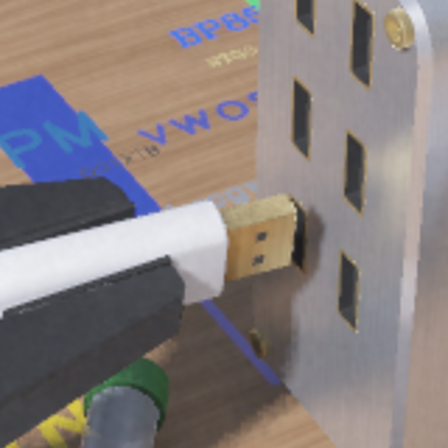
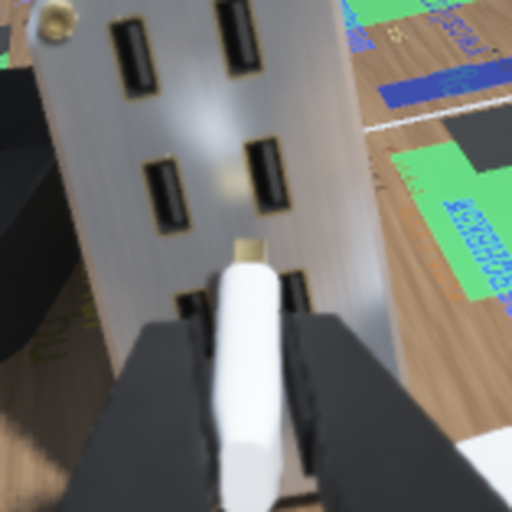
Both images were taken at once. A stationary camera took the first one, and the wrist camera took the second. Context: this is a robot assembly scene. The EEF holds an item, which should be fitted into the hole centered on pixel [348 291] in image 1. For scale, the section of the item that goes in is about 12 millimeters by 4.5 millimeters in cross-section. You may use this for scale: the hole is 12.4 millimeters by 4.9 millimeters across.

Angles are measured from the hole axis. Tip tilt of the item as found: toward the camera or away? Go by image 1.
As found, the tip is tilted 4° toward the camera.

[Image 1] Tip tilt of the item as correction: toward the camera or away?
As correction, the tip should be tilted 4° away from the camera.

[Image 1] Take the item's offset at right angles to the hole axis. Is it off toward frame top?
Yes

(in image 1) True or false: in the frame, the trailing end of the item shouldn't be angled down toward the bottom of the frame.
False

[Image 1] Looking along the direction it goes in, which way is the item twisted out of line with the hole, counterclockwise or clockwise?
It's twisted 9° clockwise out of line.

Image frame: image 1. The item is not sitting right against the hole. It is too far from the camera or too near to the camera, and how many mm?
Too near to the camera, by 4.2 mm.

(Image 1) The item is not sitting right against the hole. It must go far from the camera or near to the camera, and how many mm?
Far from the camera, by 4.2 mm.

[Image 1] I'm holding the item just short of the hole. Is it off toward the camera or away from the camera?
It's off toward the camera.
